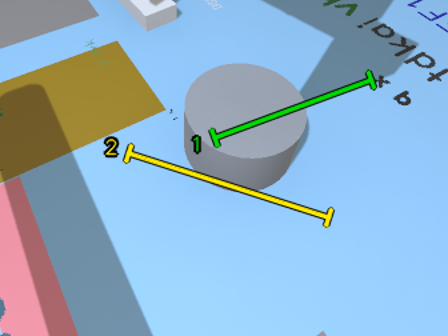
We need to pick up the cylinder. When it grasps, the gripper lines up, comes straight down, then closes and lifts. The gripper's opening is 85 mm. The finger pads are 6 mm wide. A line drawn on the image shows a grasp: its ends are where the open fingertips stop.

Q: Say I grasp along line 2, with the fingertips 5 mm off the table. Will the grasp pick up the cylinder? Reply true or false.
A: false
